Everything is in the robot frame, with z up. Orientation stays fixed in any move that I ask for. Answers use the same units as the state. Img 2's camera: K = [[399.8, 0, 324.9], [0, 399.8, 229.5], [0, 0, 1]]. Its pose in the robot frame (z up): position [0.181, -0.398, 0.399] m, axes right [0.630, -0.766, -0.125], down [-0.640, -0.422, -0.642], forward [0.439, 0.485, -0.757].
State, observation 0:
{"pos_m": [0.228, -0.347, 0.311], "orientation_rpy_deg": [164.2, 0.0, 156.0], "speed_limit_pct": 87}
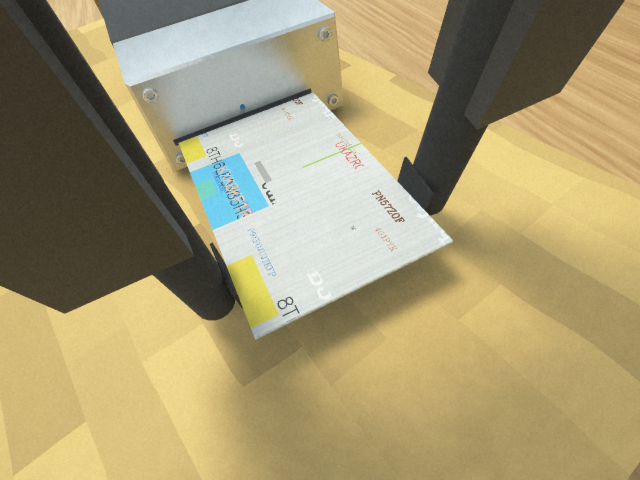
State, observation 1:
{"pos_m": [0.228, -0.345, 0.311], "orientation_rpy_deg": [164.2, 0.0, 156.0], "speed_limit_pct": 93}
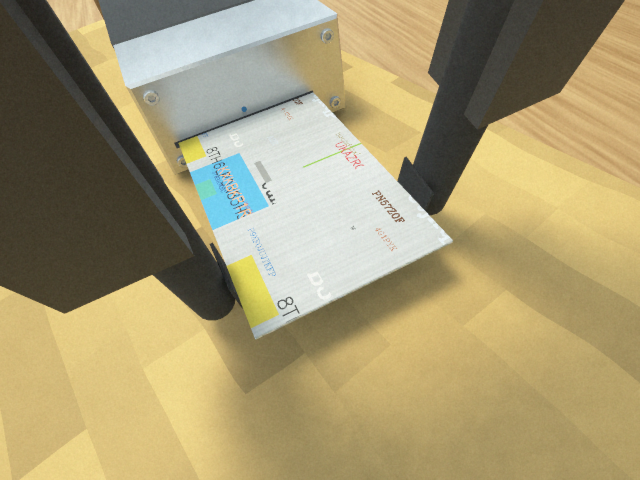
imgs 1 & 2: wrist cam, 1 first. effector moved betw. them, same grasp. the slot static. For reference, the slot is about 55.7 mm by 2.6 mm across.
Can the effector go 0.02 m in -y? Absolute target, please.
[0.228, -0.365, 0.311]

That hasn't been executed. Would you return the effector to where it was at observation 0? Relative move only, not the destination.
[0.000, -0.002, 0.000]
